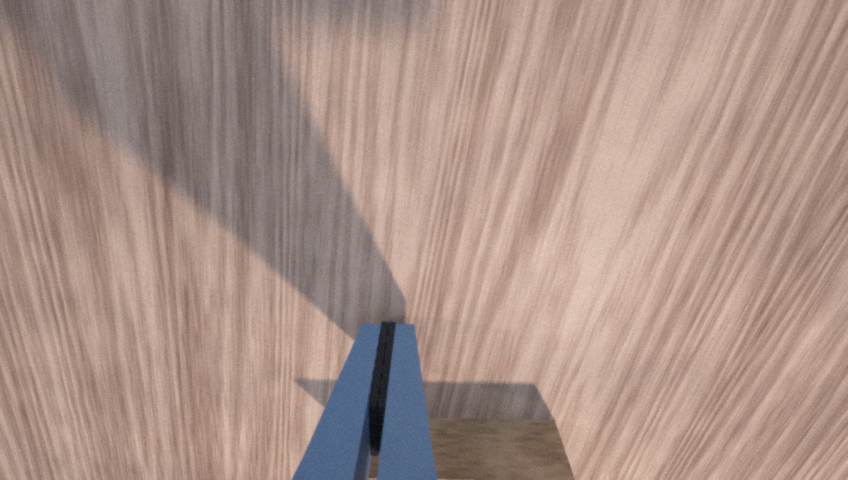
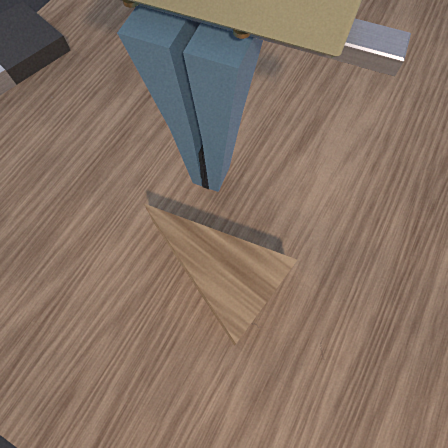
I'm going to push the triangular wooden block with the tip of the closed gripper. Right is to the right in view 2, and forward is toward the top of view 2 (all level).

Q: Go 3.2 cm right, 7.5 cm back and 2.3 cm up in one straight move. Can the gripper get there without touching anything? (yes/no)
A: no
